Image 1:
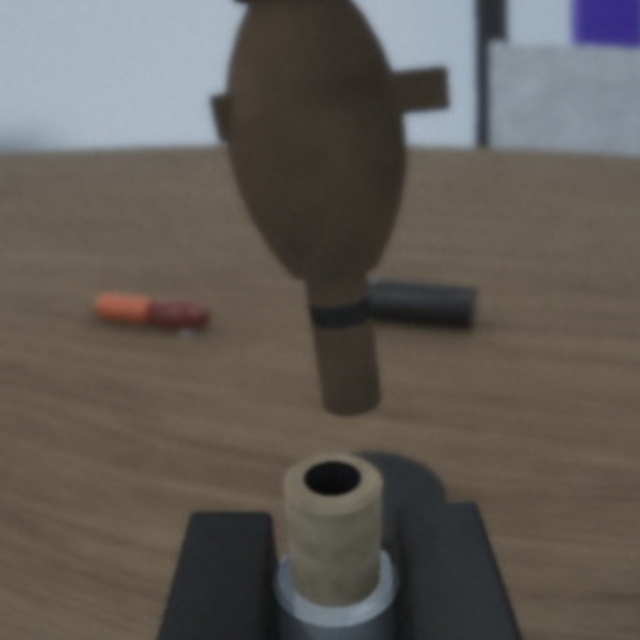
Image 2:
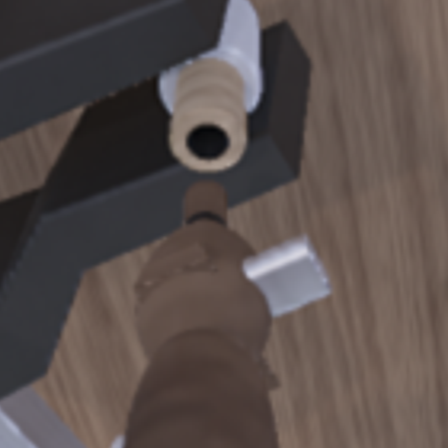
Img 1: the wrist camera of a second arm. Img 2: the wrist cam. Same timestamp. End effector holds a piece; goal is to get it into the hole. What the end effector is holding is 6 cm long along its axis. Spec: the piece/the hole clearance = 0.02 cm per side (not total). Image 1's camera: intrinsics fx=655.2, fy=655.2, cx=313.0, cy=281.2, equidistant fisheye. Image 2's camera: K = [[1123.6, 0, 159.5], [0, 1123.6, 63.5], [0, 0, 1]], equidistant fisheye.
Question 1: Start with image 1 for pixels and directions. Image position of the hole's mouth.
(332, 478)
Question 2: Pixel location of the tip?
(352, 403)
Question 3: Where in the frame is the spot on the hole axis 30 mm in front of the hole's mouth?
(314, 13)
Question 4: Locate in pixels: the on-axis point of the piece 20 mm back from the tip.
(308, 77)
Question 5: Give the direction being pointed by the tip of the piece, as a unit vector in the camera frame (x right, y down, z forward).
[0.14, 0.95, 0.29]
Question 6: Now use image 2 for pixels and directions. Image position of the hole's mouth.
(207, 142)
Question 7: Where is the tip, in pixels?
(206, 198)
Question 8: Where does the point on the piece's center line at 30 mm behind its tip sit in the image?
(201, 418)
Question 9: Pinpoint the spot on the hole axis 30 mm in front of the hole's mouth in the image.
(196, 372)
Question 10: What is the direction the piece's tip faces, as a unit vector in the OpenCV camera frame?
[0.04, -0.36, 0.93]
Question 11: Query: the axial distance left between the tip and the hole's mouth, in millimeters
6.6 mm
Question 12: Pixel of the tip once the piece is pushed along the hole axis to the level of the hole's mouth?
(208, 157)
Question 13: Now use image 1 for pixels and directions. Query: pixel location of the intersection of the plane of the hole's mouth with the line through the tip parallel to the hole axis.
(353, 484)
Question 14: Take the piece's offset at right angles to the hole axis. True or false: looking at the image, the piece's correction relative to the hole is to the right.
False
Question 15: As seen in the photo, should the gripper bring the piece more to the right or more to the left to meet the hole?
It should bring it more to the left.
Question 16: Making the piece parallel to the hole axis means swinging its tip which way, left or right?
left
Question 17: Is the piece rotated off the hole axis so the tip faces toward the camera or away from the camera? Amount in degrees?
toward, 4°
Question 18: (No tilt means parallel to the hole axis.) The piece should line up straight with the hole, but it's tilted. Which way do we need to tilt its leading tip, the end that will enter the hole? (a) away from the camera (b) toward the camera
a
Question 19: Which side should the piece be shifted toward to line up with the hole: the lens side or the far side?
the far side
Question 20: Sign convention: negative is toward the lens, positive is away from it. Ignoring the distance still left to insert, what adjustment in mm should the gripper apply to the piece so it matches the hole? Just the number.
0.8
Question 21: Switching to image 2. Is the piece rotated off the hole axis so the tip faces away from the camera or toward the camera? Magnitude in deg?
away, 7°
